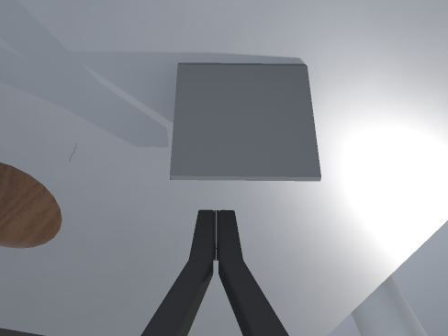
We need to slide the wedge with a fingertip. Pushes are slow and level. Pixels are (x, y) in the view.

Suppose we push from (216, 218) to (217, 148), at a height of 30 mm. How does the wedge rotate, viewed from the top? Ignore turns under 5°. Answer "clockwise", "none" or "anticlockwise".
clockwise
